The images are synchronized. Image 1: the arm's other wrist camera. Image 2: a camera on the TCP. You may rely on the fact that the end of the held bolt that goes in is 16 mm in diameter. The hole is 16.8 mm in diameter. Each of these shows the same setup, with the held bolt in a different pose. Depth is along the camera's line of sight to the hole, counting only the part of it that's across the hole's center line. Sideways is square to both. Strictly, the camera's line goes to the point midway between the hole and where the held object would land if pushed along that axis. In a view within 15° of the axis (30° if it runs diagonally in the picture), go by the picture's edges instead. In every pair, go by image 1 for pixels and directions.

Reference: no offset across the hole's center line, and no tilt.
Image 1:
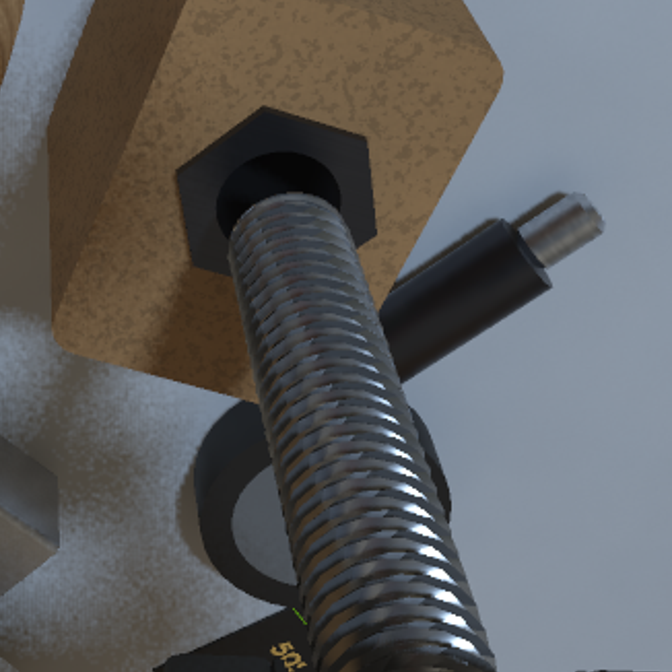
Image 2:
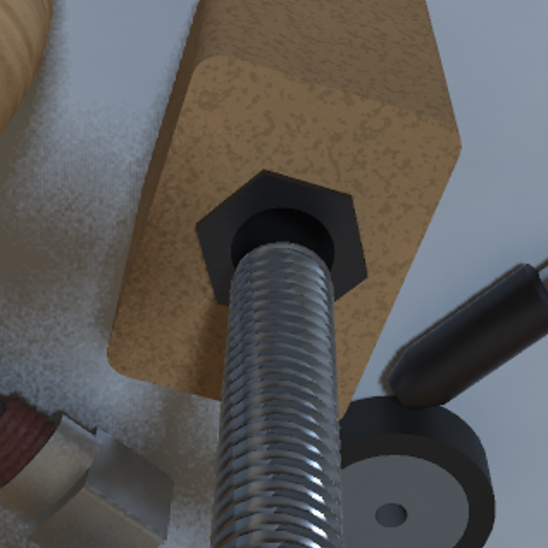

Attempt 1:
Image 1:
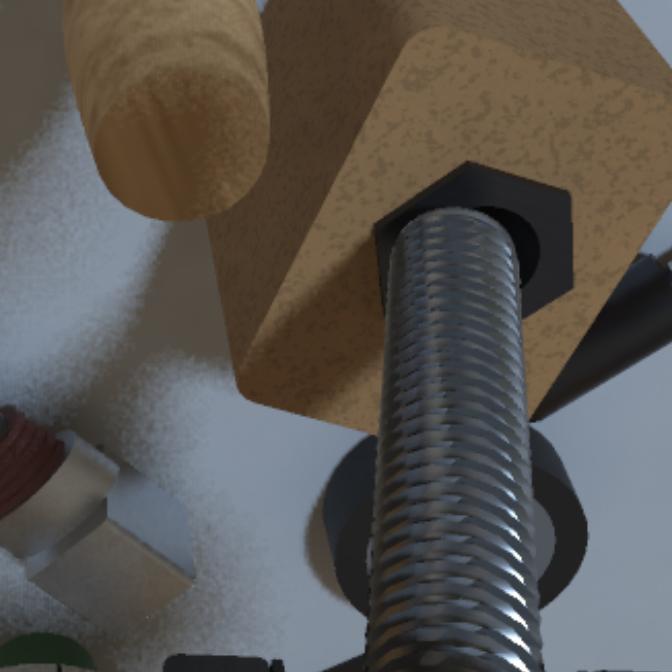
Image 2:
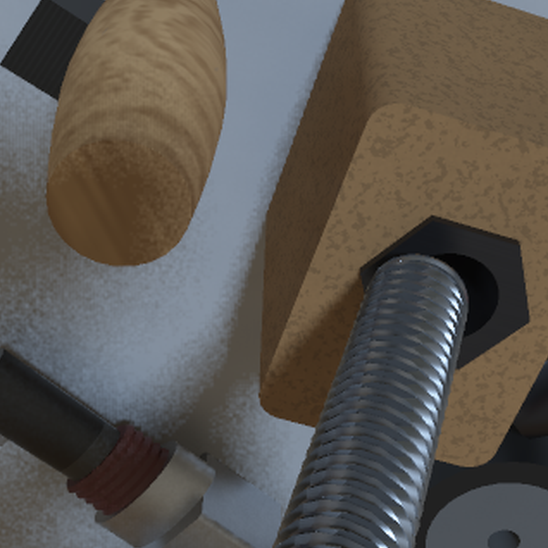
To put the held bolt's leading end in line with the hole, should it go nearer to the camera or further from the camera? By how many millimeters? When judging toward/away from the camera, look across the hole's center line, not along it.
further, 6 mm
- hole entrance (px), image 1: (476, 259)
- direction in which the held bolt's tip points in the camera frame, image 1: [0.24, -0.50, 0.83]

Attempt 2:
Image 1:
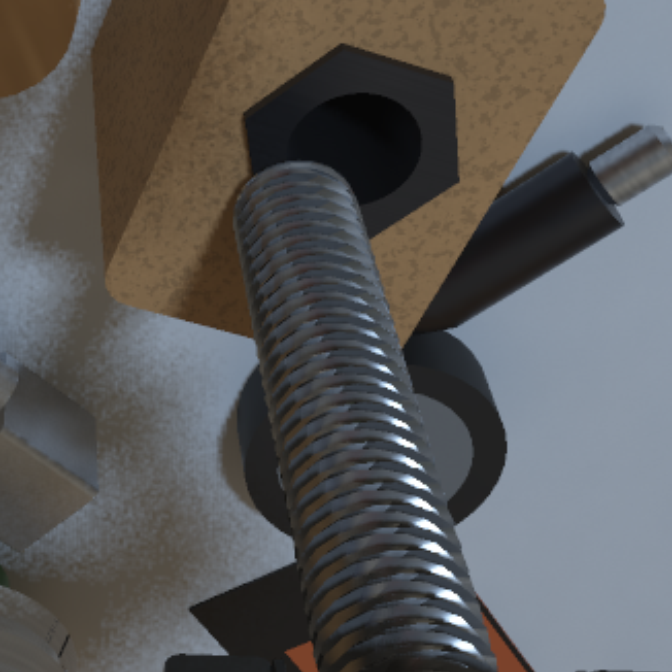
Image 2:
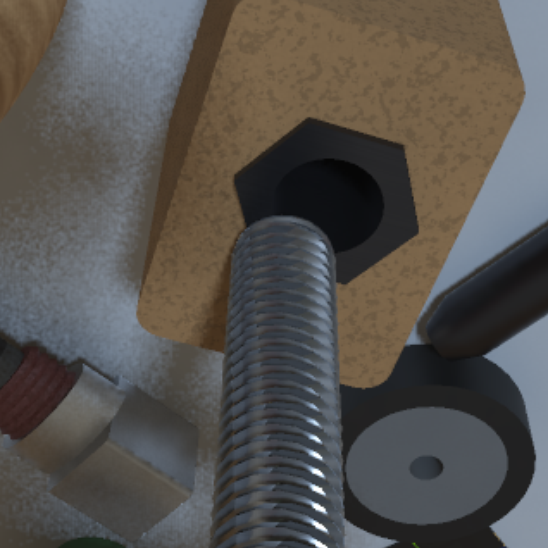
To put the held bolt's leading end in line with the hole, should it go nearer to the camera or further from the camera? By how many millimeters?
nearer, 6 mm
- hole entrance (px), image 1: (353, 151)
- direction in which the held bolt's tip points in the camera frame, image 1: [0.01, -0.58, 0.82]

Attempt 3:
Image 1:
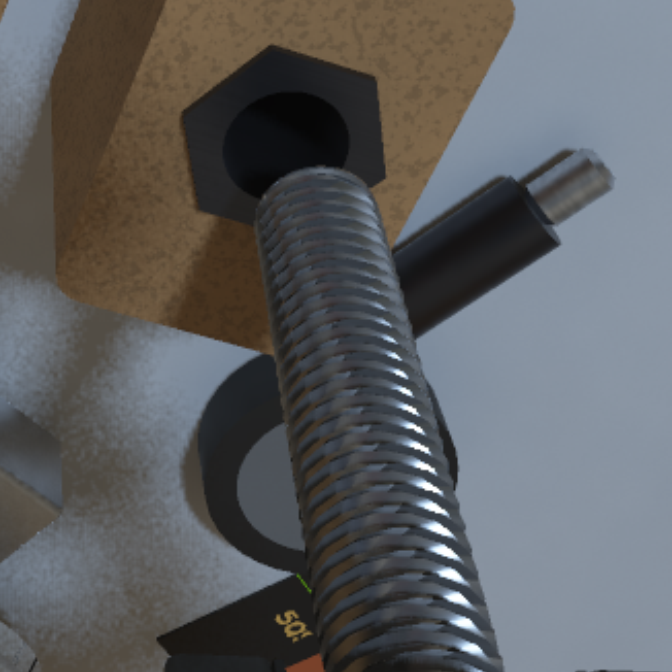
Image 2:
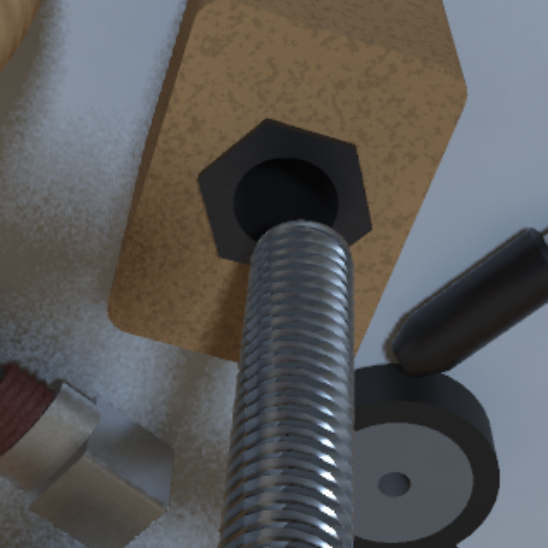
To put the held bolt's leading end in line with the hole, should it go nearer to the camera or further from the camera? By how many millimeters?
nearer, 5 mm
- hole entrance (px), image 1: (285, 148)
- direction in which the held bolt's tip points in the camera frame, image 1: [0.05, -0.57, 0.82]
